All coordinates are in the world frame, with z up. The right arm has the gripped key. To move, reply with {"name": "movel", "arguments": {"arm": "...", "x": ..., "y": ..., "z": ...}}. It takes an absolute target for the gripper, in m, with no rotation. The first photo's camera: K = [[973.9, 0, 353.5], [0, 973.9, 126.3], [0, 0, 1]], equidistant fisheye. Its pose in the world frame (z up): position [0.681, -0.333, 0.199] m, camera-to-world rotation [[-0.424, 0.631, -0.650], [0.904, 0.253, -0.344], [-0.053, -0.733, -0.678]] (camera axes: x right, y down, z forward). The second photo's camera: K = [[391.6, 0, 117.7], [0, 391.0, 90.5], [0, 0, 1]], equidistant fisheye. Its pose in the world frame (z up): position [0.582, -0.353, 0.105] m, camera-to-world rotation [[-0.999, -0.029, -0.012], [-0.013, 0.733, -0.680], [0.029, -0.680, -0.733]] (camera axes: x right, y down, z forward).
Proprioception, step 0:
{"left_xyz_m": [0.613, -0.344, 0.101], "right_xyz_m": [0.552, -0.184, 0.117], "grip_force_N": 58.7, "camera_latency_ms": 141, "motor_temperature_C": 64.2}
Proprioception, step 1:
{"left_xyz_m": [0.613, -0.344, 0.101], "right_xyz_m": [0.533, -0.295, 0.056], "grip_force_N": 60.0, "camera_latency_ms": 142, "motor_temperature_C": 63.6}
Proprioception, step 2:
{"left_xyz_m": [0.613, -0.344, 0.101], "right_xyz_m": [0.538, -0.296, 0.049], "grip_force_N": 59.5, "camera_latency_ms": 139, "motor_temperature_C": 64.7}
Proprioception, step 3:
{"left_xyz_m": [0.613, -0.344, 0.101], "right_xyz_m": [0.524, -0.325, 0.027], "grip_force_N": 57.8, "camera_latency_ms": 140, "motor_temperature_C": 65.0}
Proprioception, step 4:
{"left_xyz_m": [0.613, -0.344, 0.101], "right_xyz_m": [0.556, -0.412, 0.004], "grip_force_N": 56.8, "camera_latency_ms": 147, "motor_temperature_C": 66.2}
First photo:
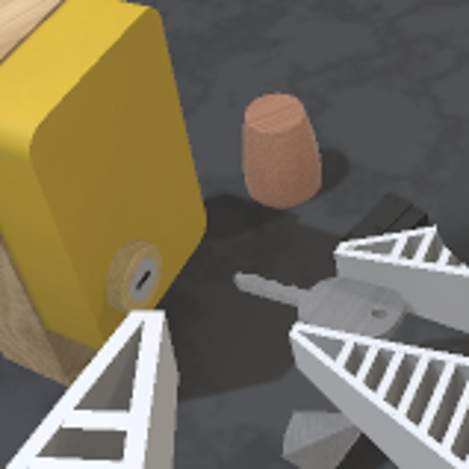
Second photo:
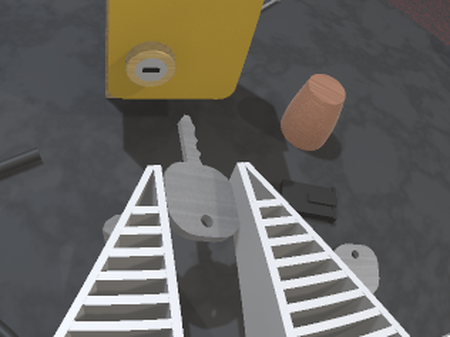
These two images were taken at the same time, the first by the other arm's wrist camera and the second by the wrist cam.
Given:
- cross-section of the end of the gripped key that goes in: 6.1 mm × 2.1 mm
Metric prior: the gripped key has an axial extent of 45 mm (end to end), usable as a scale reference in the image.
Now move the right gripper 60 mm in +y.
{"name": "movel", "arguments": {"arm": "right", "x": 0.556, "y": -0.352, "z": 0.004}}
